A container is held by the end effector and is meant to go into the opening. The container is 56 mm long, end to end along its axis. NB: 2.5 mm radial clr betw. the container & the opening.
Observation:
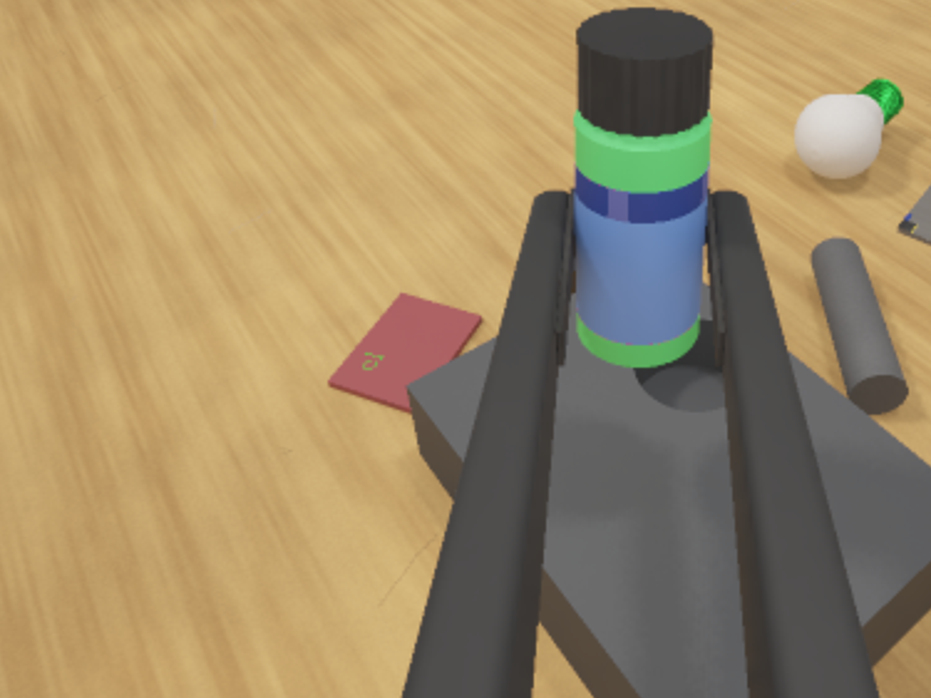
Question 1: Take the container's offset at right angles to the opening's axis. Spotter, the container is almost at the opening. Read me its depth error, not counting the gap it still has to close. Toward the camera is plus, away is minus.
+24.0 mm

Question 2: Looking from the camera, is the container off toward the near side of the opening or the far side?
Near side

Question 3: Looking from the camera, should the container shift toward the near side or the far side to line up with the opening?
Far side

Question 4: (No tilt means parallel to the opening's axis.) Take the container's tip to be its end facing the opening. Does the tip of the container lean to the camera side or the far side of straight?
It leans to the camera side, by 5.6°.

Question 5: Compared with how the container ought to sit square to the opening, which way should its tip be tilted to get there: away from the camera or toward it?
Away from the camera

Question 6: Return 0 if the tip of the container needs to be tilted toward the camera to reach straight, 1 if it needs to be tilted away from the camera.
1

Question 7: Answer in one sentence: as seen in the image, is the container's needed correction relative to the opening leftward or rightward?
Its needed correction is rightward.

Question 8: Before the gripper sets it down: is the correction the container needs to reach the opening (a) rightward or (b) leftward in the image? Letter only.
a

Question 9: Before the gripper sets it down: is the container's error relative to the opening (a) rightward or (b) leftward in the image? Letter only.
b
